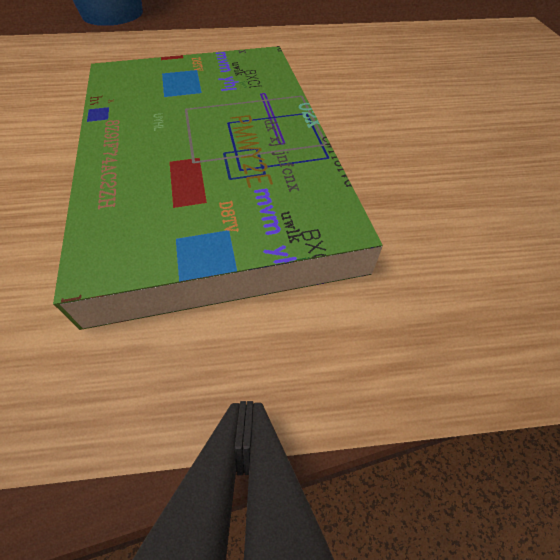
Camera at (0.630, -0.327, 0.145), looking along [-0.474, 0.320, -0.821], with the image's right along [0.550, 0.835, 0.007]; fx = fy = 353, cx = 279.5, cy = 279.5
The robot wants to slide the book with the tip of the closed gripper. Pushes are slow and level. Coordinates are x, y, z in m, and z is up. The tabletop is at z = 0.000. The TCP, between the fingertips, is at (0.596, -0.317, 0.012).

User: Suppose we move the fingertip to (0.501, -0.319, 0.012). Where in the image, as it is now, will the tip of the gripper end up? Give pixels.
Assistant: (146, 247)

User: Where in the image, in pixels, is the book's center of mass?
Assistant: (206, 150)

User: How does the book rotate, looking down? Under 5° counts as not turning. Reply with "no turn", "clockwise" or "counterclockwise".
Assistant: clockwise

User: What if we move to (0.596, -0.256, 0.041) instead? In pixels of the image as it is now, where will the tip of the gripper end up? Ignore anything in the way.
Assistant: (391, 293)

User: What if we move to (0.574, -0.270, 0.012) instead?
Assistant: (313, 307)

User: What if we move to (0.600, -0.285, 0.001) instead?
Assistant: (320, 383)
